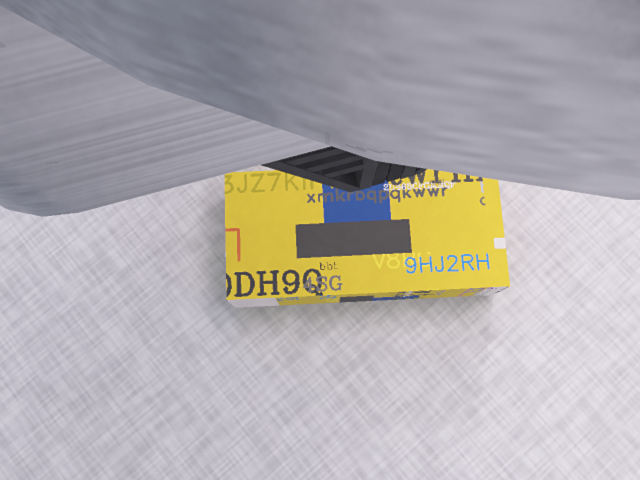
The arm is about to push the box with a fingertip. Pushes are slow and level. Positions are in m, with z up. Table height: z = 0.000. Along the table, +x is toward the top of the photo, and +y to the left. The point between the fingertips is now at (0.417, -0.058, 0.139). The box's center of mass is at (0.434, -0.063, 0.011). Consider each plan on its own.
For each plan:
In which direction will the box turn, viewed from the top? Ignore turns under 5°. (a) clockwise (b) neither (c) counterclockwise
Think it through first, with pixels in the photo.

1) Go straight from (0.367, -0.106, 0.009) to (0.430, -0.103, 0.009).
Center of mass: (362, 235)
Path: (489, 423) to (471, 246)
Looking along the push, its line passes 0.040 m right of the center of mass.
Pushing on the right turns it counterclockwise.
Answer: c

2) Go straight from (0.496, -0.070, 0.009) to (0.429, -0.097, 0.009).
Center of mass: (362, 235)
Path: (378, 81) to (454, 248)
Looking along the push, its line passes 0.030 m left of the center of mass.
Pushing on the left turns it clockwise.
Answer: a

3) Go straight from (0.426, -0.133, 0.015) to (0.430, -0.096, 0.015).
Center of mass: (362, 235)
Path: (559, 252) to (455, 243)
Looking along the push, its line passes 0.001 m left of the center of mass.
That leaves almost no lever to turn it.
Answer: b

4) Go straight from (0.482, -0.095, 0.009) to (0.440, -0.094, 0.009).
Center of mass: (362, 235)
Path: (444, 115) to (447, 219)
Looking along the push, its line passes 0.032 m left of the center of mass.
Pushing on the left turns it clockwise.
Answer: a

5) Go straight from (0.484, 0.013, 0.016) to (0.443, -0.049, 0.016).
Center of mass: (362, 235)
Path: (160, 105) to (325, 207)
The line of the push goes through the center of mass.
The fingertip meets that side 54° from head-on, so it slides along it, and the force ends up right of the center of mass.
That turns it counterclockwise.
Answer: c

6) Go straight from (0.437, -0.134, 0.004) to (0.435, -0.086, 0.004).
Center of mass: (362, 235)
Path: (549, 230) to (422, 237)
The line of the push goes through the center of mass.
That leaves almost no lever to turn it.
Answer: b
